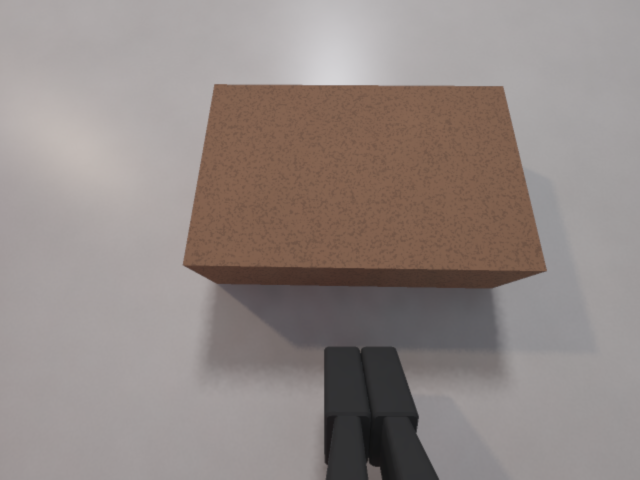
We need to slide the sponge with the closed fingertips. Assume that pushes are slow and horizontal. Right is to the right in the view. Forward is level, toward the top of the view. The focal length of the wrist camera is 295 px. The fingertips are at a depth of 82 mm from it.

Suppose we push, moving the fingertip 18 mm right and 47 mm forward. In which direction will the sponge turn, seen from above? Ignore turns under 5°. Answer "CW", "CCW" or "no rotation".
CCW

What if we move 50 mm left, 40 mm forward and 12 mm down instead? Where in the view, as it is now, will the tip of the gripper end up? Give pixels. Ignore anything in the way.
(211, 245)

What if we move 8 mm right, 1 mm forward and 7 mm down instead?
(382, 364)
